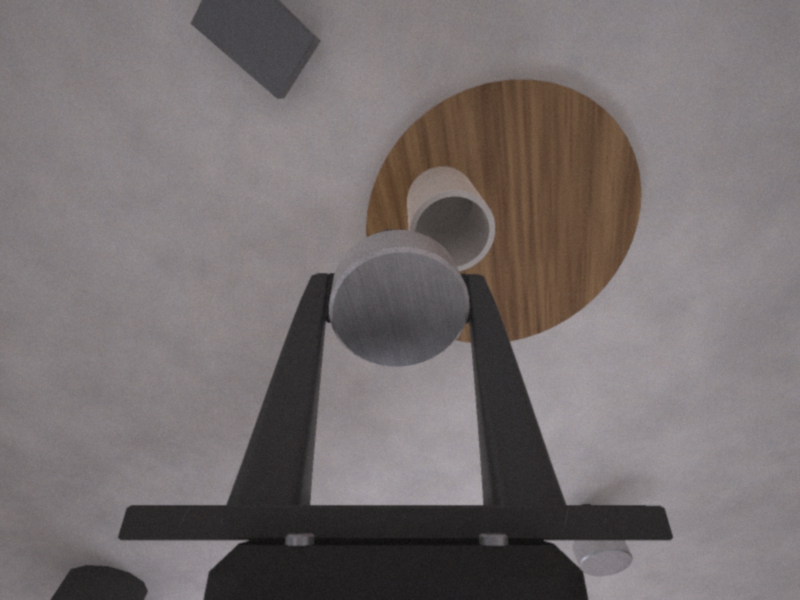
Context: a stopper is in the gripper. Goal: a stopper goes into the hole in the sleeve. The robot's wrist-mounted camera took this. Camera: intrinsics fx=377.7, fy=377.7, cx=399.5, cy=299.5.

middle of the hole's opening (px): [452, 233]
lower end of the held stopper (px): [392, 256]
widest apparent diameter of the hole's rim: 76 px
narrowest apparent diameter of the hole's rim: 69 px
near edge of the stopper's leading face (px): [386, 229]
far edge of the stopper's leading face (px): [396, 281]
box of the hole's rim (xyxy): [415, 196, 489, 267]
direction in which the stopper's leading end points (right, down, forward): [-0.07, -0.50, 0.86]
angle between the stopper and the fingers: 32°
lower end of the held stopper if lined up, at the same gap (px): [454, 241]
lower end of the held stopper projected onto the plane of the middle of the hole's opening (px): [392, 248]
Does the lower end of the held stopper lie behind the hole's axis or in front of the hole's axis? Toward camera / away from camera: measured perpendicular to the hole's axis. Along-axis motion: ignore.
behind
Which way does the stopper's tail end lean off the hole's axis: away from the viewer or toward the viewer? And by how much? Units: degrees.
away, 1°
